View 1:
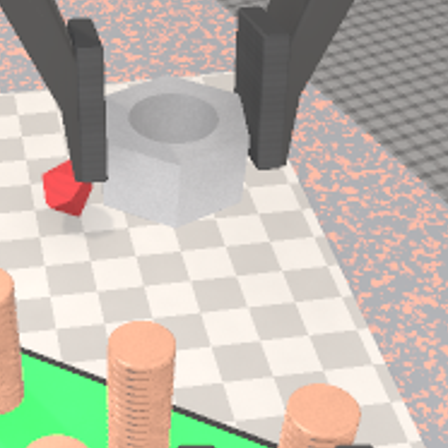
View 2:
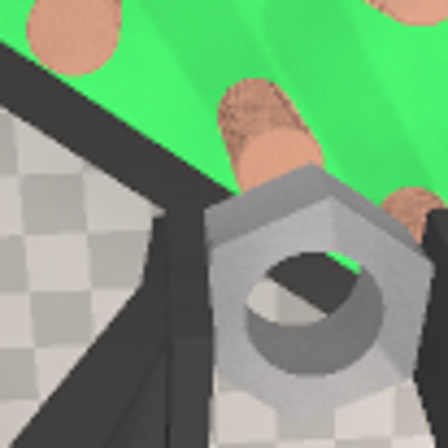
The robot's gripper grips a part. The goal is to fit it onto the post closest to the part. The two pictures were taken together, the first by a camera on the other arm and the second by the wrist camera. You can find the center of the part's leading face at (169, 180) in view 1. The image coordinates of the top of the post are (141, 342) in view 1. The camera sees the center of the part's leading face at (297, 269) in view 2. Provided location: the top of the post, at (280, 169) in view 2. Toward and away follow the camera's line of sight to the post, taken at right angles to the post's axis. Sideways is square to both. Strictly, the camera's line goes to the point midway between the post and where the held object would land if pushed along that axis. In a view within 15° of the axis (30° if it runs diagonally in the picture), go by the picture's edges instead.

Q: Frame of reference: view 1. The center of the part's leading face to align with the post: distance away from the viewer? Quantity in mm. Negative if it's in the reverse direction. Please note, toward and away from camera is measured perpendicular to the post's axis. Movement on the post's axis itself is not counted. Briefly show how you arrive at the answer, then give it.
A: View 1: leading end at (169, 180), post at (141, 342)
View 2: leading end at (297, 269), post at (280, 169)
Let g be the gap along the axis, d the offset away from view 1's camera, and s the offset to the right in view 1
s ≈ 5.2 mm
In view 1 it looks 38.9 mm out along the axis: 0.71 g + 0.7 d - 0.01 s = 38.9
In view 2 it looks -4.6 mm across the axis (right is positive): -0.6 d - 0.8 s = -4.6
Solving: g = 54.1 mm, d = 0.7 mm
Final answer: -0.7
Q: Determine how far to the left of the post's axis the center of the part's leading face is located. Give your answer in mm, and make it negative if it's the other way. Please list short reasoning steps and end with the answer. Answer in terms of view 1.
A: Leading end at (169, 180), post at (141, 342)
Gap along the axis ≈ 54.1 mm
Pushed straight on, it lands at (160, 341)
Its miss has a component of 18.7 px to the right
Scale that way ≈ 3.57 px/mm
Offset = 18.7 / 3.57 = 5.2 mm
Final answer: -5.2
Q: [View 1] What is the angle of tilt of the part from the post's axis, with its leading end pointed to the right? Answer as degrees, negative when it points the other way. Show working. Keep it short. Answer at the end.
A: Leading end at (169, 180)
10 mm back along its center line: (171, 144)
If it were straight, that would be at (171, 144)
The difference has a component of 0.6 px to the right
At about 4.34 px/mm, that's 0.6 / 4.34 = 0.1 mm
Its tail end leans asin(0.1 / 10) = 1° that way, so its leading end points to the left
Final answer: -1
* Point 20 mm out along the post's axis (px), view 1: (143, 289)
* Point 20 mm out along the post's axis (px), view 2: (295, 200)
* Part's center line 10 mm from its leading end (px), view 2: (306, 295)
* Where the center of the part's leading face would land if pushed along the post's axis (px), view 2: (256, 168)
